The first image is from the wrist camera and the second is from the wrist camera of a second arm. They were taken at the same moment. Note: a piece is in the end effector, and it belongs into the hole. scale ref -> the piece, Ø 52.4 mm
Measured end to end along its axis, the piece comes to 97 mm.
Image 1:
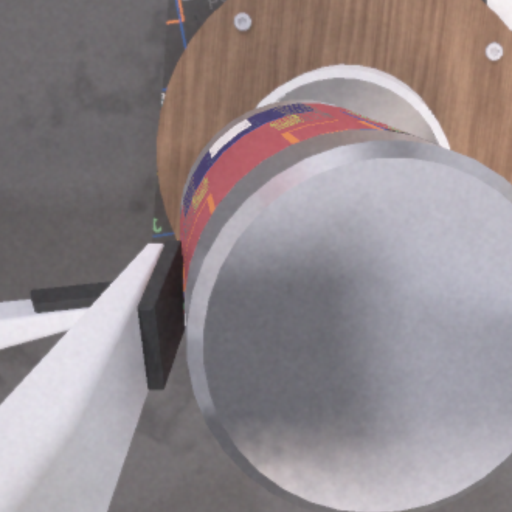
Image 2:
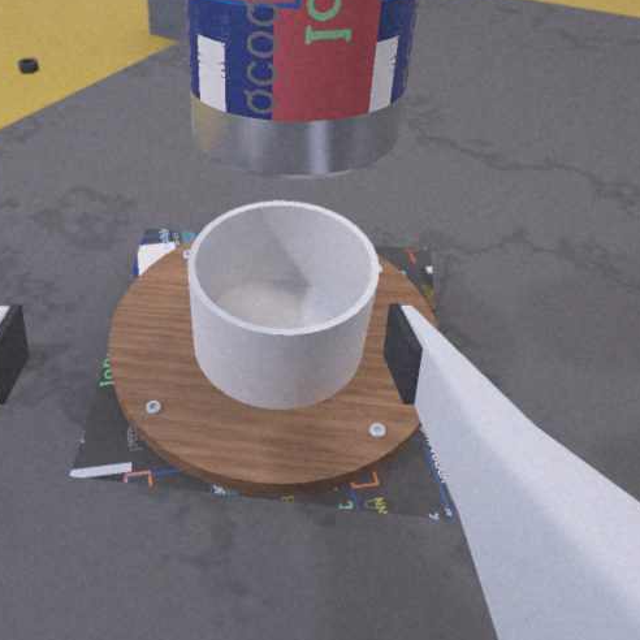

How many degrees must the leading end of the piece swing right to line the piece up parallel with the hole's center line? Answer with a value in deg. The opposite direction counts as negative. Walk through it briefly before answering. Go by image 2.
Leading end at (294, 137)
30 mm back along its center line: (299, 13)
If it were straight, that would be at (301, 23)
The difference has a component of 2.9 px left
At about 4.4 px/mm, that's 2.9 / 4.4 = 0.7 mm
Its back end leans asin(0.7 / 30) = 1° that way, so its leading end points right
Final answer: -1

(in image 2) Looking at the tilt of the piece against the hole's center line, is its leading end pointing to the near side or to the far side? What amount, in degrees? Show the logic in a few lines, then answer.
If it were straight, the piece would be seen about 56° from end-on
It's seen about 67° from end-on
Its back end leans 67 - 56 = 11° to the far side, so its leading end points to the near side
Final answer: 11 deg to the near side

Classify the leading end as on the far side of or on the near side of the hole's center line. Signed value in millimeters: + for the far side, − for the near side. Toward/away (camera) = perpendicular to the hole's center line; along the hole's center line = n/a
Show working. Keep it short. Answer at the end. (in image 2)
Leading end at (294, 137), hole at (282, 262)
Gap along the axis ≈ 51.7 mm
Pushed straight in, it lands at (284, 278)
Its miss has a component of 15.9 px to the near side
Scale that way ≈ 2.21 px/mm
Offset = 15.9 / 2.21 = 7.2 mm
Final answer: -7.2
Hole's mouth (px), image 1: (341, 184)
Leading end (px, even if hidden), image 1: (299, 219)
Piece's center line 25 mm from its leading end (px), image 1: (315, 240)
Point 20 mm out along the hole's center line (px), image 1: (338, 196)
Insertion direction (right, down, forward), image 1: [0.01, -0.23, 0.97]
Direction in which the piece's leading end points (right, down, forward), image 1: [-0.19, -0.22, 0.96]
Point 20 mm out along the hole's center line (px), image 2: (285, 214)
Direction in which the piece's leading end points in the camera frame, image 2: [0.03, 0.78, 0.62]
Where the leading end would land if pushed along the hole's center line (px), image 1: (314, 185)
